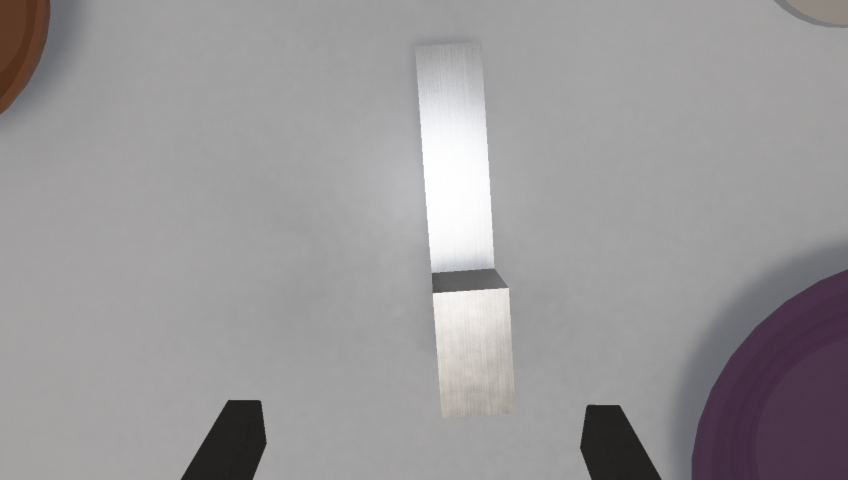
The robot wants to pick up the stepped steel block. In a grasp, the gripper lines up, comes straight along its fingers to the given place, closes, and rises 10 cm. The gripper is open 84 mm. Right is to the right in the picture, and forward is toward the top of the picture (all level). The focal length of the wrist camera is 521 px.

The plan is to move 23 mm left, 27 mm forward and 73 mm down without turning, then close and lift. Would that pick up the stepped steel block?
No

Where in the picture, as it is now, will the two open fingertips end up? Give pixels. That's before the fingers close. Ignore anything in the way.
(261, 270) and (473, 273)

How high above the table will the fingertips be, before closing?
29 mm

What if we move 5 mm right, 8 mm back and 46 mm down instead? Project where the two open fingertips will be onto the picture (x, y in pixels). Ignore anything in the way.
(320, 382) and (558, 385)
